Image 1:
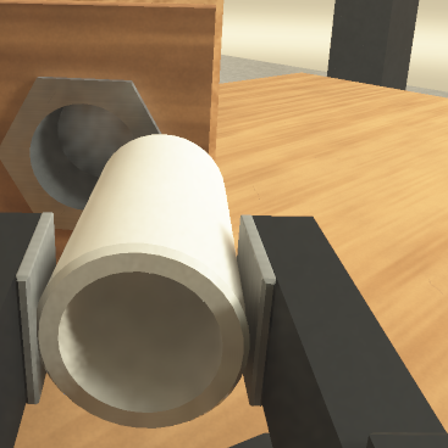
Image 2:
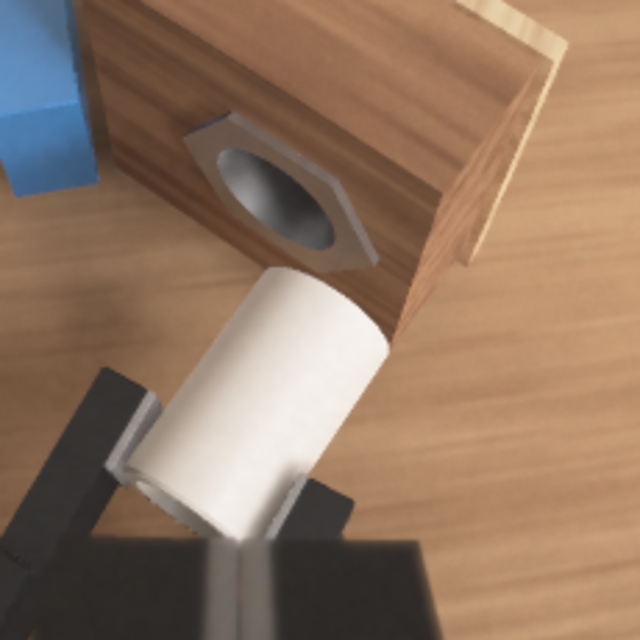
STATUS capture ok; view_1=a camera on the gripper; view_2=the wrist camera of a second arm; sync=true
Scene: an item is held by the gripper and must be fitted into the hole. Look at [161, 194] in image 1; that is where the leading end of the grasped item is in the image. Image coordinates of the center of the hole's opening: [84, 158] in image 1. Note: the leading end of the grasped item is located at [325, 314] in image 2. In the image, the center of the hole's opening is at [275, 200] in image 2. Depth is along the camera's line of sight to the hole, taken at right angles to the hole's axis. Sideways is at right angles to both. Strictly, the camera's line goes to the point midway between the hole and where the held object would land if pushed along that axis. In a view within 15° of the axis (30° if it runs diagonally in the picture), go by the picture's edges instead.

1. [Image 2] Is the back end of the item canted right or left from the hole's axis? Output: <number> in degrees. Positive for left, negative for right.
-3
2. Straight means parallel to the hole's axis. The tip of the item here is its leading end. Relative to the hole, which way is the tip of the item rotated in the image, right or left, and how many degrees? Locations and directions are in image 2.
Left, 3 degrees
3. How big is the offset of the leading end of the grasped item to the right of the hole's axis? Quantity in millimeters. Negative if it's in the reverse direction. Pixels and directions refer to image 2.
21.9
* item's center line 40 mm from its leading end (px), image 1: [145, 304]
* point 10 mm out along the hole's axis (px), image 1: [73, 172]
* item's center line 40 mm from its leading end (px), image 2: [210, 479]
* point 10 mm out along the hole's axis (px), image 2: [246, 236]
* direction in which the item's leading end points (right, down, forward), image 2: [0.56, -0.77, 0.32]
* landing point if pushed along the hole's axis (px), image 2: [362, 265]
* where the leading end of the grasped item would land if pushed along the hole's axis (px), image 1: [166, 173]
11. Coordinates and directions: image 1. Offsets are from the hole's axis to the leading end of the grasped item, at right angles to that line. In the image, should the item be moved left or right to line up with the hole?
Left
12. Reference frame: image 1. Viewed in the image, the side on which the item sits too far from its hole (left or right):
Right
